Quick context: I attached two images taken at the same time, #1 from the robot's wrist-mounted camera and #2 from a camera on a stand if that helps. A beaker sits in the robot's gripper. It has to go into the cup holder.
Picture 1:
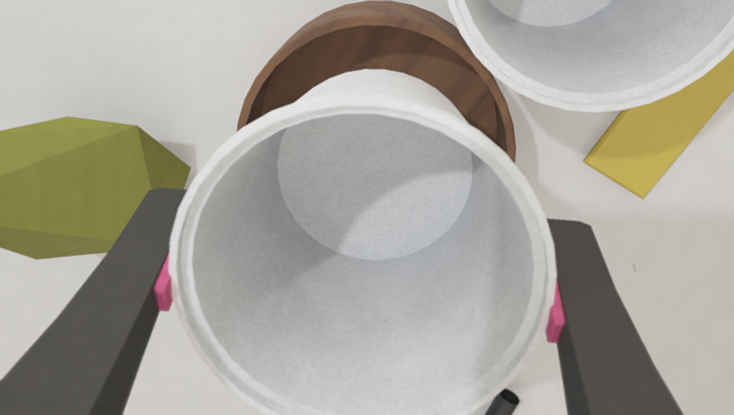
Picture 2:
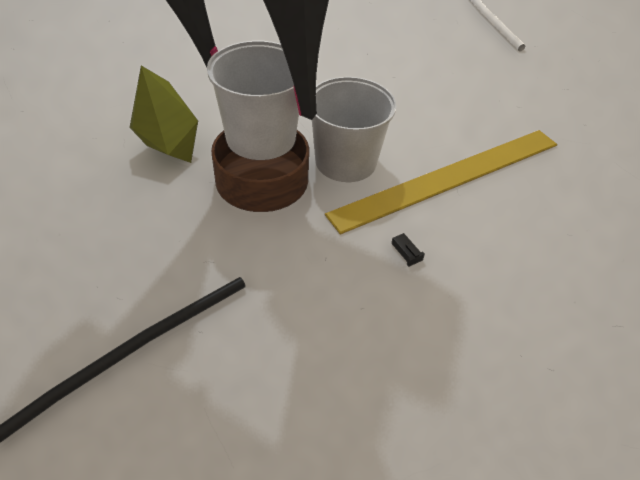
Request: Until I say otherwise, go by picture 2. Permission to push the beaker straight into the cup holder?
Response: Yes. It's lined up and straight, so slide it straight in.
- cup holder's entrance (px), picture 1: (374,159)
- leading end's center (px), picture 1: (374,171)
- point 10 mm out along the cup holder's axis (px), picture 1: (372,176)
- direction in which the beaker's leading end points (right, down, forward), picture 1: [0.04, -0.39, 0.92]
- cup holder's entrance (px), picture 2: (260,148)
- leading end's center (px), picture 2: (261,137)
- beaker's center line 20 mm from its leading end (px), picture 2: (259,107)
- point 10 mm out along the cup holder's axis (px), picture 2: (260,134)
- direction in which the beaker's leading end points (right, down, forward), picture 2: [-0.05, 0.66, 0.75]
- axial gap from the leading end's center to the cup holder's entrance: 7.9 mm
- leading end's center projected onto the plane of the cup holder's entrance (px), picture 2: (261,148)
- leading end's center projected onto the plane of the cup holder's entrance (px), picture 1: (376,157)

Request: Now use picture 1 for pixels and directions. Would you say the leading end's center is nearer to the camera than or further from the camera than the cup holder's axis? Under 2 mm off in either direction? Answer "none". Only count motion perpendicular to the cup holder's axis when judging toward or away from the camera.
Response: none
